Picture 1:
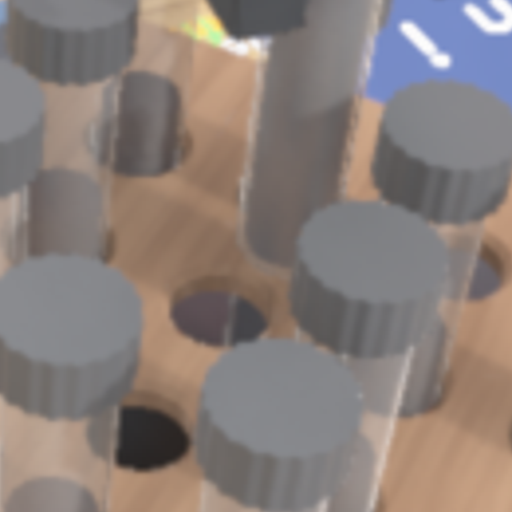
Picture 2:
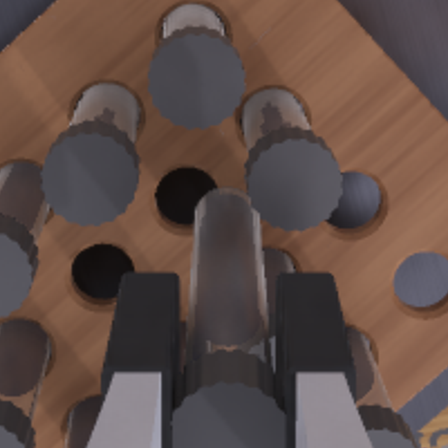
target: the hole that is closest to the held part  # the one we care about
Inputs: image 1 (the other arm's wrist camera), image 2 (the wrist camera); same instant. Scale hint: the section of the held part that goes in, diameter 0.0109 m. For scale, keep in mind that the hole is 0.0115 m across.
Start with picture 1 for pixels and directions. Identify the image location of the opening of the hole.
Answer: (221, 305)
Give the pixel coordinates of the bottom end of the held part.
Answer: (284, 244)
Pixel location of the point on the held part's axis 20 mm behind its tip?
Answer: (306, 107)
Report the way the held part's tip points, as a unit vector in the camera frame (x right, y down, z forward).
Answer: [-0.03, 0.63, 0.77]
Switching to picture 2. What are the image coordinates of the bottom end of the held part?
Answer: (227, 215)
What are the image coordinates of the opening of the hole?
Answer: (187, 200)
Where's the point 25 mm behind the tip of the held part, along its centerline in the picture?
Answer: (227, 283)
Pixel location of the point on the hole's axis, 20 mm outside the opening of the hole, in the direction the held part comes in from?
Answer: (188, 242)
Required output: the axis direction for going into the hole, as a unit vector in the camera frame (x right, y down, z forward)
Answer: [-0.04, -0.14, 0.99]
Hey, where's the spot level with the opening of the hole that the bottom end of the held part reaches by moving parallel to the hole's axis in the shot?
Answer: (225, 200)
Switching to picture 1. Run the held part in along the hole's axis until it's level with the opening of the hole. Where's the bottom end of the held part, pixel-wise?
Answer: (276, 294)
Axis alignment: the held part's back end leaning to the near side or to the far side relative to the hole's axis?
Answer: Near side
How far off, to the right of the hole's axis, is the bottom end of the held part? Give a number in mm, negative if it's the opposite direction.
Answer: 5.8
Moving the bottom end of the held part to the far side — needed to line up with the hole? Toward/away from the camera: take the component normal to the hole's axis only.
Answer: No
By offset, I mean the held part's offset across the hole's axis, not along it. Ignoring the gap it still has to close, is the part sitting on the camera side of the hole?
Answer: No
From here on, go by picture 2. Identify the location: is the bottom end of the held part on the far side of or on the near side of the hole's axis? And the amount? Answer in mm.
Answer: Far side, 0.7 mm
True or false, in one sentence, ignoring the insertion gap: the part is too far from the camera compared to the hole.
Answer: True, it is too far from the camera.
